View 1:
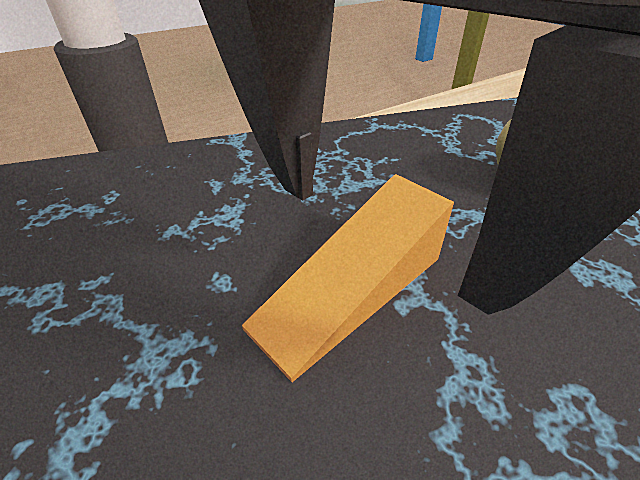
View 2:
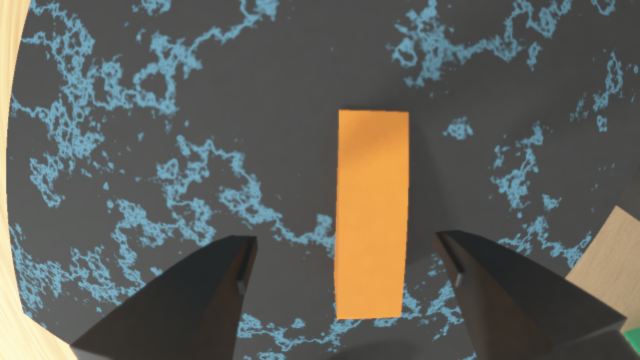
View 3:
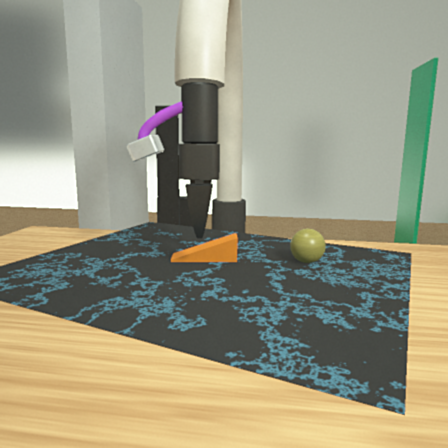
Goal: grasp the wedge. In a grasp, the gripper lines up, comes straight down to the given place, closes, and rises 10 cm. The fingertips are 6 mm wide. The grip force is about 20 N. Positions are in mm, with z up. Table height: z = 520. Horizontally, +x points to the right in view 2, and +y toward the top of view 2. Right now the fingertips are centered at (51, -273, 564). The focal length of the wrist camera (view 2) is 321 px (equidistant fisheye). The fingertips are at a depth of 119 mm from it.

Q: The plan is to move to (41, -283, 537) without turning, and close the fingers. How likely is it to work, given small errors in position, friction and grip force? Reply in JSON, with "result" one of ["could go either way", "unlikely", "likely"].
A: {"result": "unlikely"}

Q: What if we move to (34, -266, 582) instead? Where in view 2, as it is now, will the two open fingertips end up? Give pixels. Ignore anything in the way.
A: (198, 251) and (404, 250)
